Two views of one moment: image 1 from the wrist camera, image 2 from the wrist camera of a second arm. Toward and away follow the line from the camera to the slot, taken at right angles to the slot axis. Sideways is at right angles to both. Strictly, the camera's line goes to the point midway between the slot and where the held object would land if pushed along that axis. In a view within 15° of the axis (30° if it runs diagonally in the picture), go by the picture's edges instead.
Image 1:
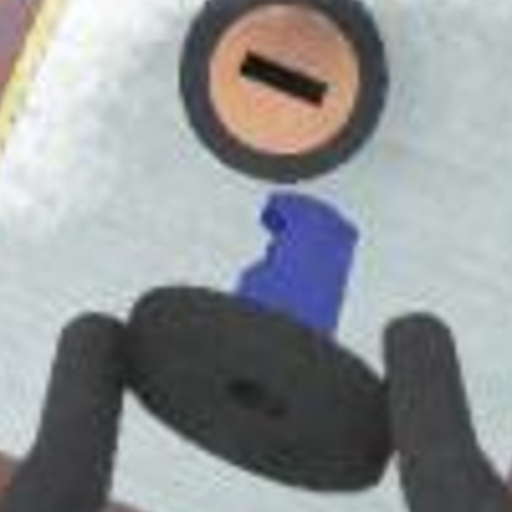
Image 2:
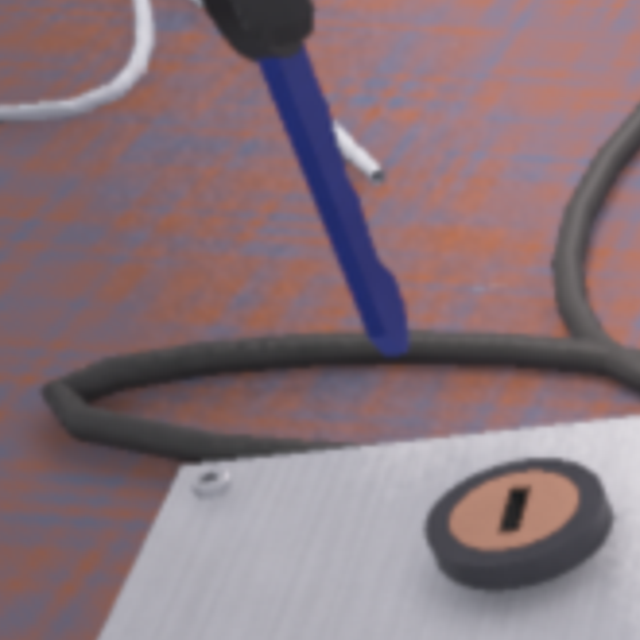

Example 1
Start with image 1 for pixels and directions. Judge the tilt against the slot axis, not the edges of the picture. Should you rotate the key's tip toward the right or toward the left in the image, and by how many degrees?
Toward the left, 7°
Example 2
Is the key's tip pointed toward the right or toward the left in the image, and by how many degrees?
Toward the right, 7°
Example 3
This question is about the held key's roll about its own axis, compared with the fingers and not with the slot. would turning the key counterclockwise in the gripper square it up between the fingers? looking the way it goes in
yes
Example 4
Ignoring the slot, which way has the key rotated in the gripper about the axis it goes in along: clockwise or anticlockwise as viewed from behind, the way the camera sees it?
clockwise
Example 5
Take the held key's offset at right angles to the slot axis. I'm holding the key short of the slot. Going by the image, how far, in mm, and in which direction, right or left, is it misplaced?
2 mm, right
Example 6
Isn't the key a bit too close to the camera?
No
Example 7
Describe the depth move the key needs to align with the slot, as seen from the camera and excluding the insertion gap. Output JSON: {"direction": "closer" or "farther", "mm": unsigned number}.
{"direction": "closer", "mm": 5}
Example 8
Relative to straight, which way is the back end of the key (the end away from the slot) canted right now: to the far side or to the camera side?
Camera side
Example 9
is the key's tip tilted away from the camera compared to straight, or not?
yes
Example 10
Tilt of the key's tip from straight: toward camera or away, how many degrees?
Away, 3°
